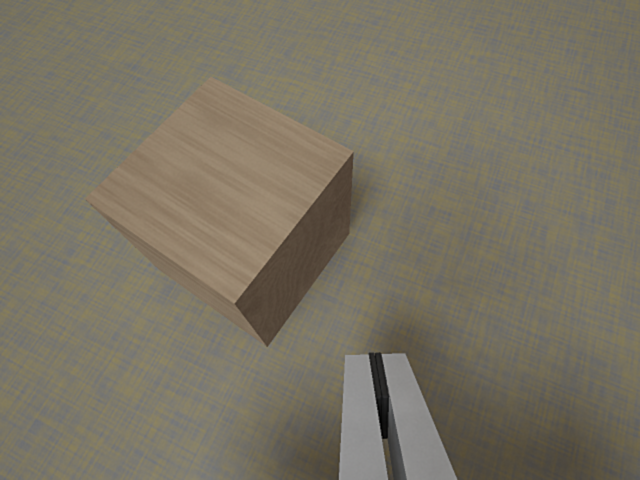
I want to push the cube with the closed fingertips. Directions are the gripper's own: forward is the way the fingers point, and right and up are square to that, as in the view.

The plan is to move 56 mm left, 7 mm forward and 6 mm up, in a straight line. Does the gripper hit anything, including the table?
No.
